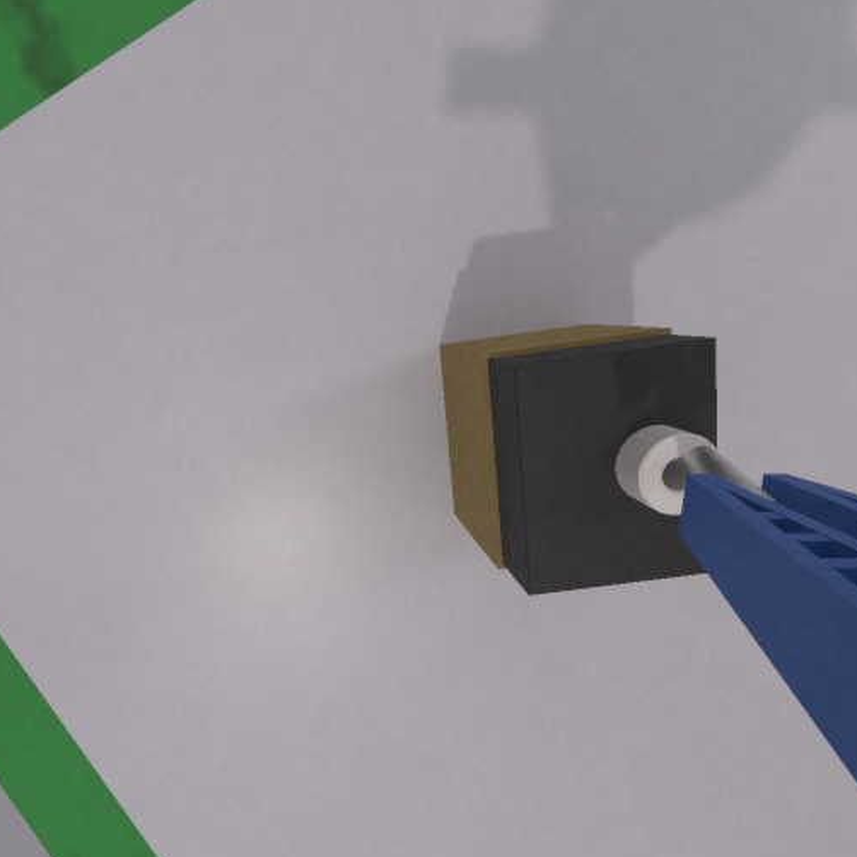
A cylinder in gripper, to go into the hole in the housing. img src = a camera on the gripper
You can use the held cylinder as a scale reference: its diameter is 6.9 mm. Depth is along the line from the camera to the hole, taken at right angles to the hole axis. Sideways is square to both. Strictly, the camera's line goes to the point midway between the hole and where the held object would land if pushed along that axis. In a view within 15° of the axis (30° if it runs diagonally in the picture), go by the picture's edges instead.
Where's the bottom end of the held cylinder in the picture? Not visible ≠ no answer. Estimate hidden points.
(700, 461)
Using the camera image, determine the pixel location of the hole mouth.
(681, 475)
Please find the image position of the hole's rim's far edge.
(696, 481)
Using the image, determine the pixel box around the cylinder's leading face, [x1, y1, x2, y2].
[688, 449, 713, 472]
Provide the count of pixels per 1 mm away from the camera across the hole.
4.6
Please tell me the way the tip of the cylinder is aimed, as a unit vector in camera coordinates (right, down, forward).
[0.23, -0.30, 0.92]
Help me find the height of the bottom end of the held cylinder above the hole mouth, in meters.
0.0034
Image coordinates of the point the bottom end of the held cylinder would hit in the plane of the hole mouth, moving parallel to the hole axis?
(692, 458)
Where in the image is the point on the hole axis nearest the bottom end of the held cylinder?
(688, 478)
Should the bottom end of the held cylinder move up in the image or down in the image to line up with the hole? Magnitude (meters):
0.0041 m down
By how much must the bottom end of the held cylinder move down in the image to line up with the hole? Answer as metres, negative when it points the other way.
+0.0041
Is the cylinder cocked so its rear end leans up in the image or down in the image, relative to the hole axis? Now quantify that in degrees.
8° down
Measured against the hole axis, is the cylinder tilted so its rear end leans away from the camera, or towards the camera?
Towards
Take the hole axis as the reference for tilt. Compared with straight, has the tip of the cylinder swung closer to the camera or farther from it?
farther
